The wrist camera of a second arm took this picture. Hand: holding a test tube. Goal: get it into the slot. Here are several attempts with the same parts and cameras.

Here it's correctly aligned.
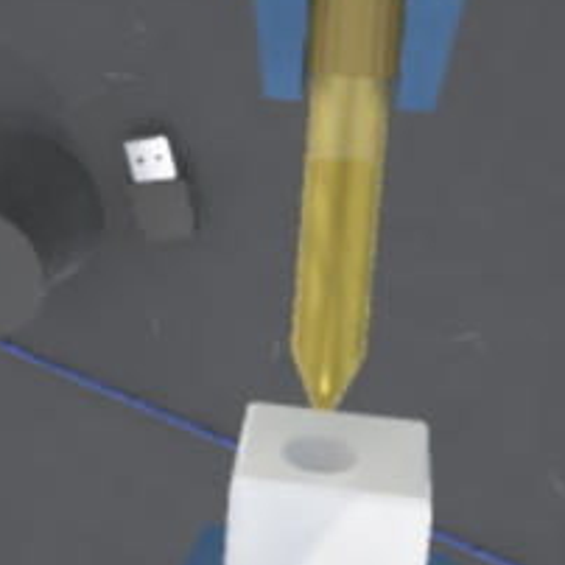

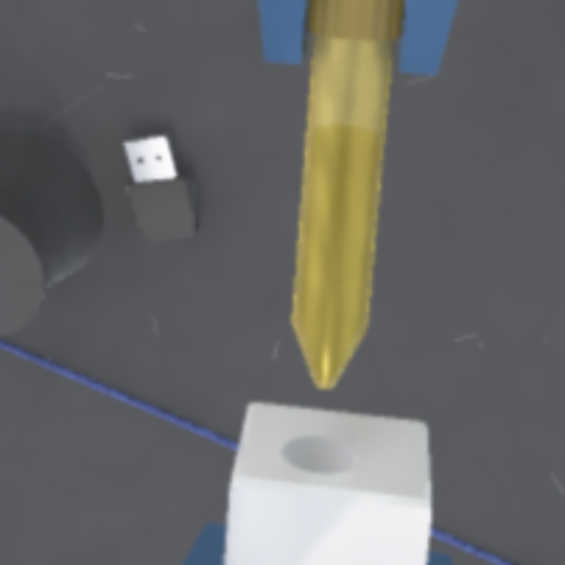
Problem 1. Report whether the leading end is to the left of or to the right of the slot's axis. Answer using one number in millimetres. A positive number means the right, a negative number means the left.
-0.1
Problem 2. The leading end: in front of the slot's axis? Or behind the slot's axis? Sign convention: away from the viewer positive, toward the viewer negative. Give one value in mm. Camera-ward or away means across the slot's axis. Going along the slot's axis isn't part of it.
-2.7
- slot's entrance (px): [319, 454]
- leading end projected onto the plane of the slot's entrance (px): [317, 465]

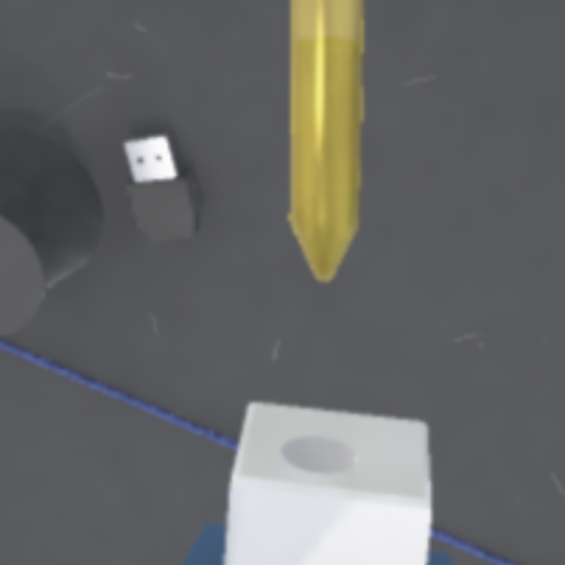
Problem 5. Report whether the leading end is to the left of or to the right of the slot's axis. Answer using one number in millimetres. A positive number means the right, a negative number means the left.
-1.3
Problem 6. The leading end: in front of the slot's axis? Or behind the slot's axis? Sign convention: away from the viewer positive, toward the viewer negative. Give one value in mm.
12.6
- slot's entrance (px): [319, 454]
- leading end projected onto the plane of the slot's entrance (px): [313, 407]

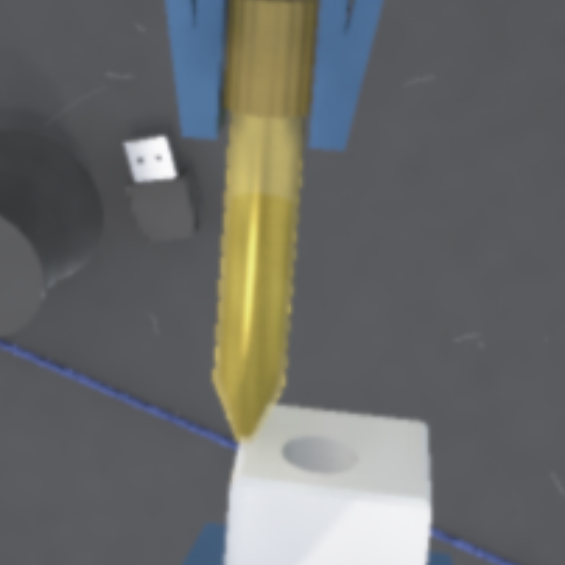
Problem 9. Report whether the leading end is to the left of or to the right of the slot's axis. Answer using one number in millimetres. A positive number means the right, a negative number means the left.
-9.2
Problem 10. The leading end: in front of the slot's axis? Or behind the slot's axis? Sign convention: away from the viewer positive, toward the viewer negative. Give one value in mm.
1.6
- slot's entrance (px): [319, 454]
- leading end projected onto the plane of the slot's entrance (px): [245, 440]

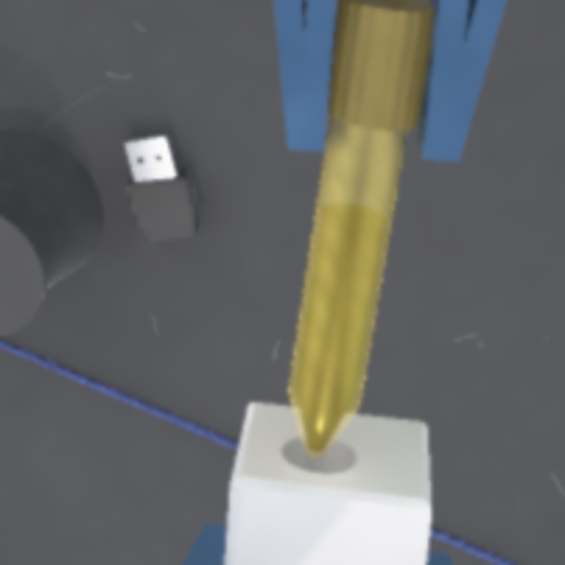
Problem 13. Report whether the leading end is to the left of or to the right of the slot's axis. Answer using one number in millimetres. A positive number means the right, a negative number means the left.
-0.5
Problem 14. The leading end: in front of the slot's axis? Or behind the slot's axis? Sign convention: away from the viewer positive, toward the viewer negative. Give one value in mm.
-1.6
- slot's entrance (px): [319, 454]
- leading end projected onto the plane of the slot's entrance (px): [314, 460]

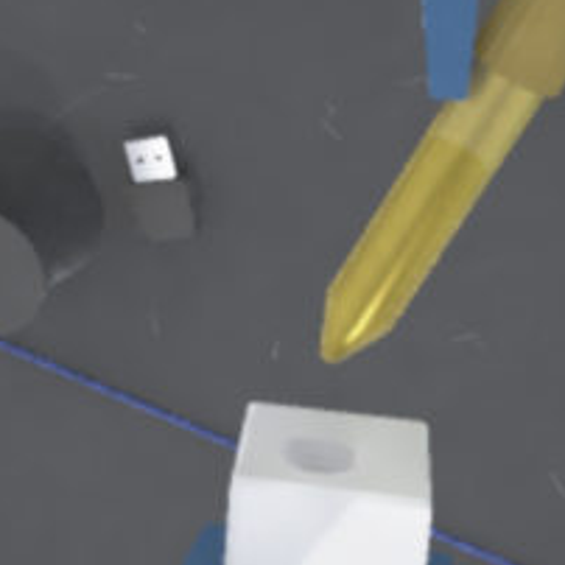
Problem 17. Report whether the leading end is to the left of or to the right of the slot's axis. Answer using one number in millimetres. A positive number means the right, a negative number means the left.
0.1
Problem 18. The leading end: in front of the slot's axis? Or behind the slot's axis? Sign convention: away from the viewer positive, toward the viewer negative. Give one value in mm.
3.7
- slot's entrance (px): [319, 454]
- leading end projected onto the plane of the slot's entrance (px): [321, 440]

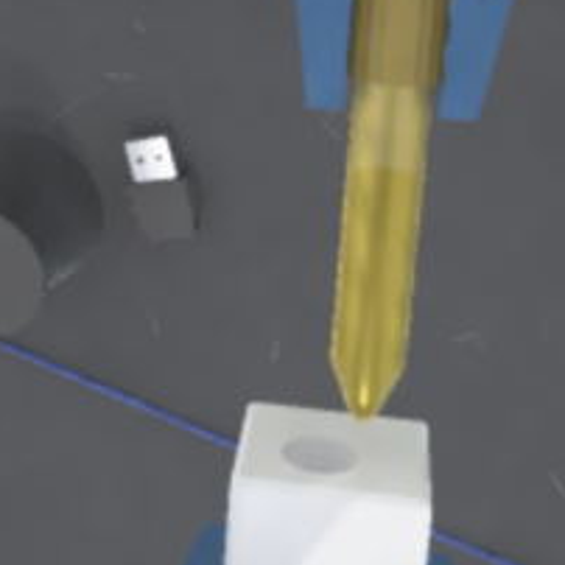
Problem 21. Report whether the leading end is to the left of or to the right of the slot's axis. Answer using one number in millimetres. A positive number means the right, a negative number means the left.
4.7
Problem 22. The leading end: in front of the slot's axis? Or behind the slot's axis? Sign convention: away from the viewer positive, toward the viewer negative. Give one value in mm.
-0.5
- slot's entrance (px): [319, 454]
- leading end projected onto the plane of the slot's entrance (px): [358, 461]

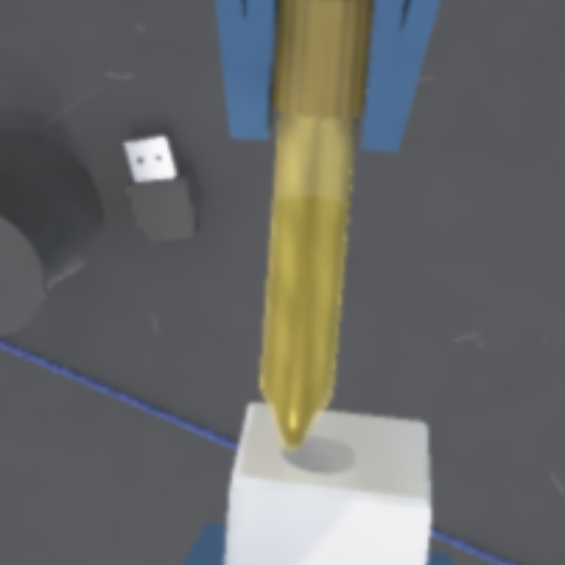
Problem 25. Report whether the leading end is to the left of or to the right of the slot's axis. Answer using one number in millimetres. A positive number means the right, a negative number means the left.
-3.4
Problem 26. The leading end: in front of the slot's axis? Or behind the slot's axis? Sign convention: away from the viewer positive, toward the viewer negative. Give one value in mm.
-1.9
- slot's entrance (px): [319, 454]
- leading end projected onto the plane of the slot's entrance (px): [290, 459]
